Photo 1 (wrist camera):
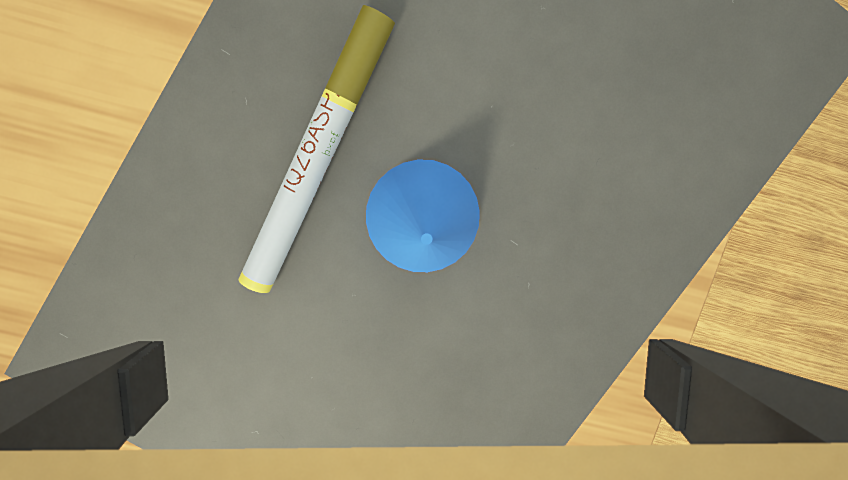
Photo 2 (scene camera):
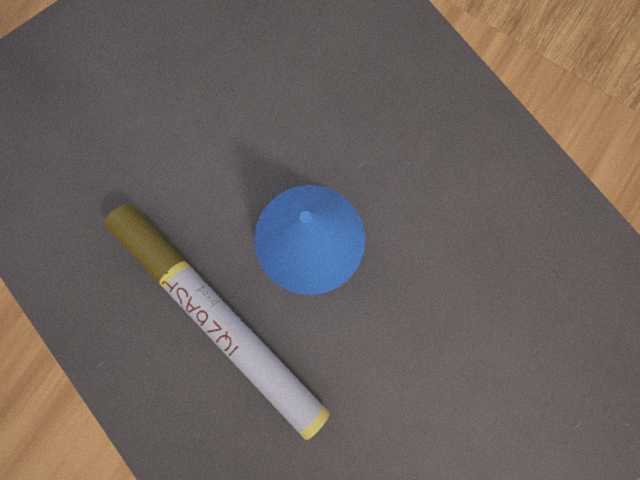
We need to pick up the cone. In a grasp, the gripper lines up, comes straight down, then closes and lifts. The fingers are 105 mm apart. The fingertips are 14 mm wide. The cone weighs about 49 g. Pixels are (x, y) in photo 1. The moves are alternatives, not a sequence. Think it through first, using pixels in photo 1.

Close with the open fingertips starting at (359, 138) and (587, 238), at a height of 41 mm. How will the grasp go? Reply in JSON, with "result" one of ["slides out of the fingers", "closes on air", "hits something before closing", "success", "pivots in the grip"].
Way in: clear.
Between the pads: nothing. They close 7 mm to the side of it.
Answer: {"result": "closes on air"}

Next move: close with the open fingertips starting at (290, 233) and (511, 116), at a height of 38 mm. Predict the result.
Way in: clear.
Between the pads: nothing. They close 7 mm to the side of it.
Answer: The fingers miss it, and close on air.
